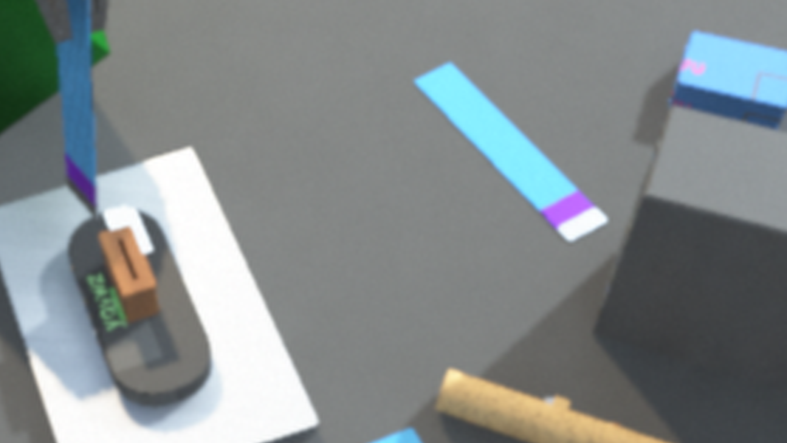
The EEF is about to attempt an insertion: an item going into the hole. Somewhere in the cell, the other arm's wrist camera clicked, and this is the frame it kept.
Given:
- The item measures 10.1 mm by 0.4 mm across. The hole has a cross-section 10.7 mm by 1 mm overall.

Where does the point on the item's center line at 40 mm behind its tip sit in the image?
x=73, y=47

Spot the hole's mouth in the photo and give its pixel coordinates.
x=127, y=258

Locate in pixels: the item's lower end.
x=82, y=203

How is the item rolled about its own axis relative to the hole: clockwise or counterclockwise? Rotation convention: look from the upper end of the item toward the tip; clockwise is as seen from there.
counterclockwise

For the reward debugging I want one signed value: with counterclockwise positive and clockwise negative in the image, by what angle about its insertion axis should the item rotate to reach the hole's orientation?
-17°

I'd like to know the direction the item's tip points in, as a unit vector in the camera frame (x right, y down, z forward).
[0.00, 0.56, 0.83]

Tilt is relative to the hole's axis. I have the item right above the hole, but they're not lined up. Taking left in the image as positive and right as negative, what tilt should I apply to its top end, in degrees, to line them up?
5°

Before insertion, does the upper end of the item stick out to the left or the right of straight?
right

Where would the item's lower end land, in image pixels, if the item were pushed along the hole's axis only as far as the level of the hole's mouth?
x=94, y=264

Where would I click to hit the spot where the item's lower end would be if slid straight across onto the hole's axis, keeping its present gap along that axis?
x=117, y=198
